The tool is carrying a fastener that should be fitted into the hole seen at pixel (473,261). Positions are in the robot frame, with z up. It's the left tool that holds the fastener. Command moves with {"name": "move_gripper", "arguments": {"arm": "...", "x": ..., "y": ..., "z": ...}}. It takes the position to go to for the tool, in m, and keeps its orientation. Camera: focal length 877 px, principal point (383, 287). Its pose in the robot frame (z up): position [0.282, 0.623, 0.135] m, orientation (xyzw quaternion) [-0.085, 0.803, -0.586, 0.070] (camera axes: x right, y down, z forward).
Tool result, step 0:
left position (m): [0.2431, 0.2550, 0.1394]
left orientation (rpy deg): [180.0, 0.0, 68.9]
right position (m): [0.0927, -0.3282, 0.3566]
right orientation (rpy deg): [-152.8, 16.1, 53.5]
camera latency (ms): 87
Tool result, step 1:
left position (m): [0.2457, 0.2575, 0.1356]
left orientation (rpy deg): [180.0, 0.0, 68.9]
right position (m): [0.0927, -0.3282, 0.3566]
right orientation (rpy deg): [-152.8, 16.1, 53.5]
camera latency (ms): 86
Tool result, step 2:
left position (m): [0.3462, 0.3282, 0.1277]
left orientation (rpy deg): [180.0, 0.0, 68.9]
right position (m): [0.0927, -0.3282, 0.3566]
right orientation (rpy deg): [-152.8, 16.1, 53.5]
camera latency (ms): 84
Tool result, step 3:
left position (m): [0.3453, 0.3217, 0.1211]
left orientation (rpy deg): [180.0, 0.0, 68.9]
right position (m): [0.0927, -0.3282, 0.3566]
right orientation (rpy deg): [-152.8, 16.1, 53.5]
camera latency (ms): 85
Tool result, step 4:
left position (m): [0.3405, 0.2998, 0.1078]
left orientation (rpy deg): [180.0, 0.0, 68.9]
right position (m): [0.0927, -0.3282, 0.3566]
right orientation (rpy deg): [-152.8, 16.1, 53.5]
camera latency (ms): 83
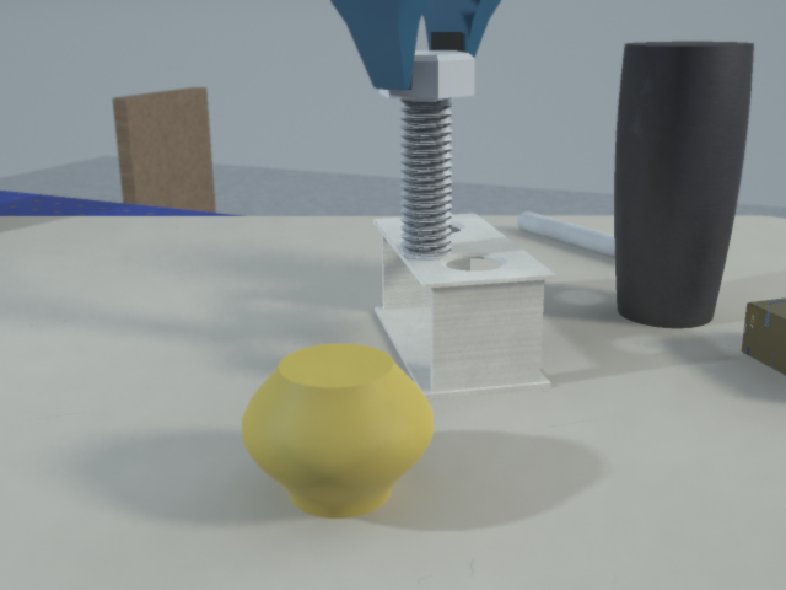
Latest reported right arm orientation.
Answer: [-152.8, 16.1, 53.5]
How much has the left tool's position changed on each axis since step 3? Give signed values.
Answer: [-0.0048, -0.0219, -0.0133]
